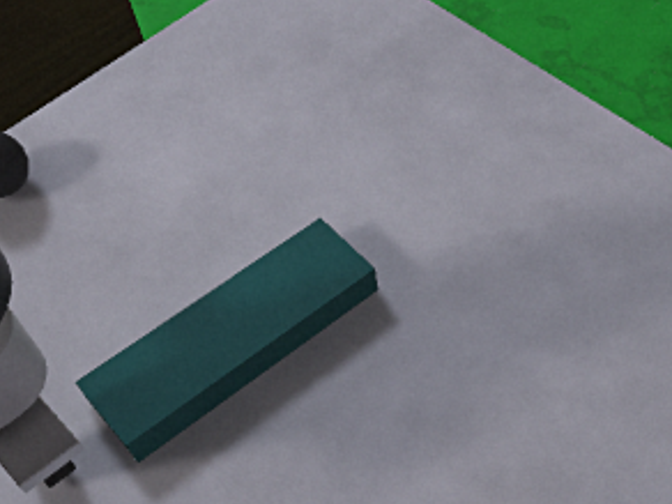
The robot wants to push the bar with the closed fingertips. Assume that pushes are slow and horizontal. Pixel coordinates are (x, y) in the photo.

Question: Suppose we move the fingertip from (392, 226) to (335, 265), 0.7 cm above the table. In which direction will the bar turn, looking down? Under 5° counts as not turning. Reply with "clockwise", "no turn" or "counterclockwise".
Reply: no turn
